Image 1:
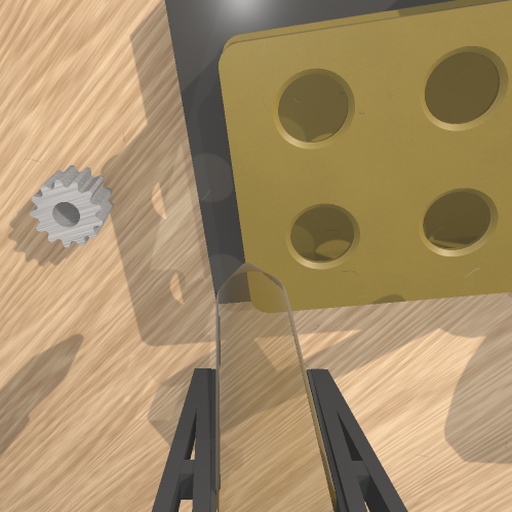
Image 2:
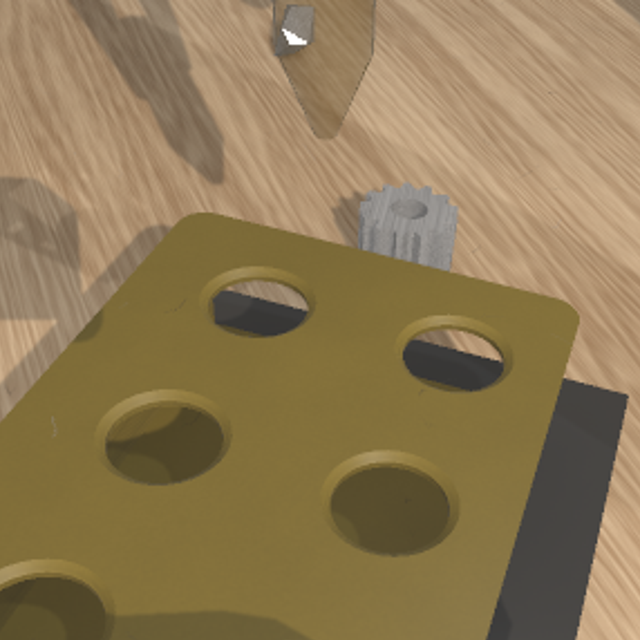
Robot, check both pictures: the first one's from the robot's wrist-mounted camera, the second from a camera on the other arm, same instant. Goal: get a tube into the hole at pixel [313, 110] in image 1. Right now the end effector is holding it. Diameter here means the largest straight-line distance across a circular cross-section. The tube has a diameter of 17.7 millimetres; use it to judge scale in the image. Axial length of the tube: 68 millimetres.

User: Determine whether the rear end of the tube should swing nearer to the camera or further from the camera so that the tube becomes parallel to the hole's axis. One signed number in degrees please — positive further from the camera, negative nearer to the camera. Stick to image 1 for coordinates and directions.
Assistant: -0.8
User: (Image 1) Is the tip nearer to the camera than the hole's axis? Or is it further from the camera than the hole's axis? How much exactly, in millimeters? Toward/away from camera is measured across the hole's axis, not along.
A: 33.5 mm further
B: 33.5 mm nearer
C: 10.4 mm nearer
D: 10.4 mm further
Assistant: A
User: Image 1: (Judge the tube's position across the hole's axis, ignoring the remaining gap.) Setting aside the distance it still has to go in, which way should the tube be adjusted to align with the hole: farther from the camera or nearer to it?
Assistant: Nearer
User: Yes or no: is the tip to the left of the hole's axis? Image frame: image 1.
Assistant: yes
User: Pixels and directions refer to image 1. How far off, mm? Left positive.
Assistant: 26.4 mm
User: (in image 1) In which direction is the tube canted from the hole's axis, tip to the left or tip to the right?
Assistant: left
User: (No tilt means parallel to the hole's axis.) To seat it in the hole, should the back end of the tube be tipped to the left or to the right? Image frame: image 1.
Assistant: left
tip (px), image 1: (248, 269)
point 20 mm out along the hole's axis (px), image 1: (324, 127)
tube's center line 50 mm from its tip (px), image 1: (264, 410)
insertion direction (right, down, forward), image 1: [0.07, -0.39, 0.92]
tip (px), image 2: (325, 133)
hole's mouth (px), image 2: (454, 352)
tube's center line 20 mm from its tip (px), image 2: (324, 24)
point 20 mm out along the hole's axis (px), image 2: (469, 262)
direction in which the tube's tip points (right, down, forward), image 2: [-0.05, 0.59, 0.81]
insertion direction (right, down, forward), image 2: [-0.07, 0.63, 0.78]
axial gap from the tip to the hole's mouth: 24.6 mm
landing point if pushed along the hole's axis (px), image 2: (323, 245)
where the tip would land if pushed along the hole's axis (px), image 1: (247, 230)
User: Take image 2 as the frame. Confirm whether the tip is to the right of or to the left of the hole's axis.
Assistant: left
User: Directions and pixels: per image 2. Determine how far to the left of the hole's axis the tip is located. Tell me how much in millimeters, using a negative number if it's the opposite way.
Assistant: 28.4
